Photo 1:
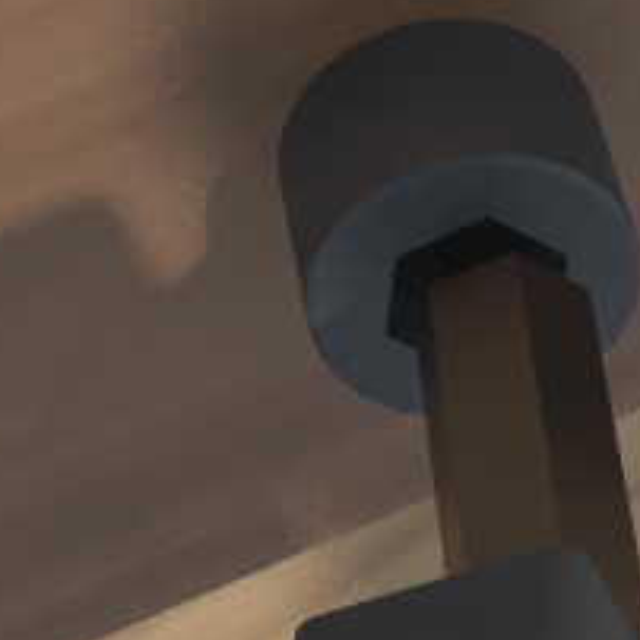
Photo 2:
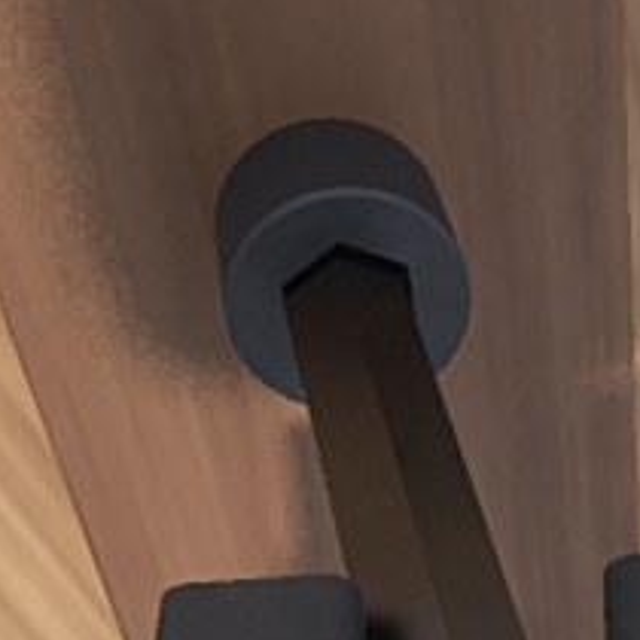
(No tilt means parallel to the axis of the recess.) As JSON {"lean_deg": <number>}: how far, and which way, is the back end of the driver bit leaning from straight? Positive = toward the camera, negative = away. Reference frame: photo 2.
{"lean_deg": -5}

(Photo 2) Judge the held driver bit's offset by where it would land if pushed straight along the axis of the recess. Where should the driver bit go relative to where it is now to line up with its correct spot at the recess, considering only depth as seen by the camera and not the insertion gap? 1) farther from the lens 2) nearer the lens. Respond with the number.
1

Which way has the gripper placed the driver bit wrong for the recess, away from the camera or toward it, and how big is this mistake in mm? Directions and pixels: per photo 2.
Toward the camera, 1.1 mm.
